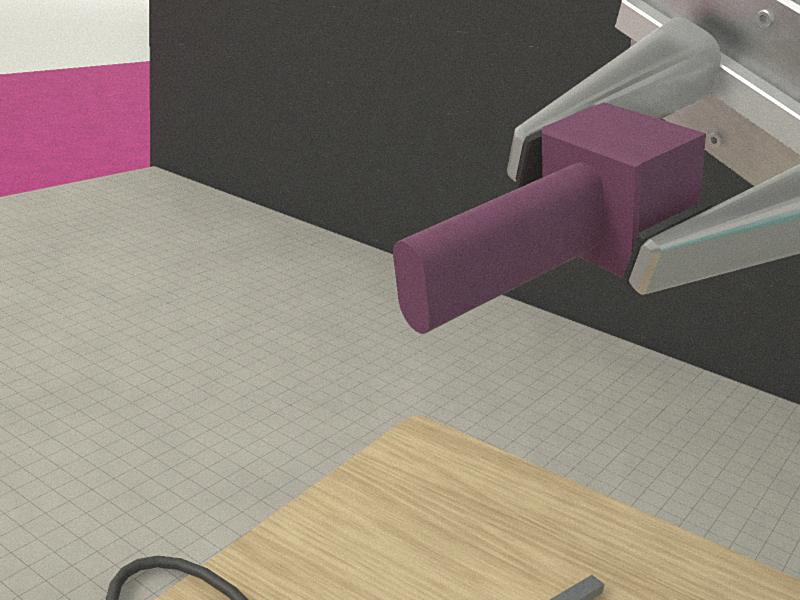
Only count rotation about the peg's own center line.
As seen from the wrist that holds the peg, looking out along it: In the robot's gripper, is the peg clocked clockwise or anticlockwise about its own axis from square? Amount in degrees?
clockwise, 18.1°
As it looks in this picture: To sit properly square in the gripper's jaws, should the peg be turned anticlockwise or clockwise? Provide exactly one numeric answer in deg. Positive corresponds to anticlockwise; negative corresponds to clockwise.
-18.1
